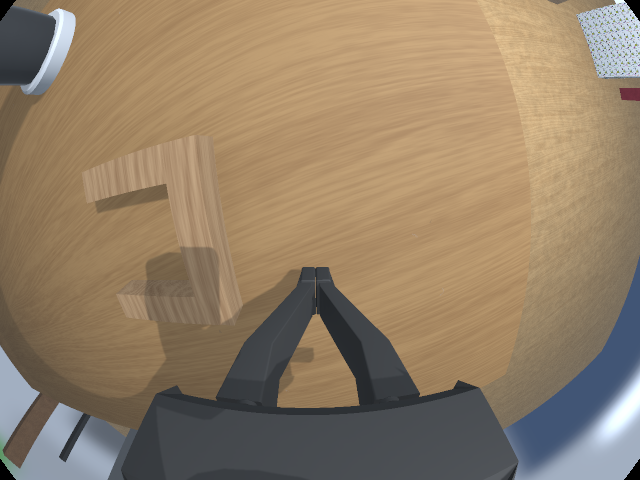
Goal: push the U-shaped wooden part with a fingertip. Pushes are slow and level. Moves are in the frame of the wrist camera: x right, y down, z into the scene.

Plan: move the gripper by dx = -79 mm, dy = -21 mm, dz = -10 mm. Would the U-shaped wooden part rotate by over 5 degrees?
No

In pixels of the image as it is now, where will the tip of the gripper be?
(183, 246)

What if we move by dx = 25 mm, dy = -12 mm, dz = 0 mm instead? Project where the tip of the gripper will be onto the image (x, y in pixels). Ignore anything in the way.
(359, 262)
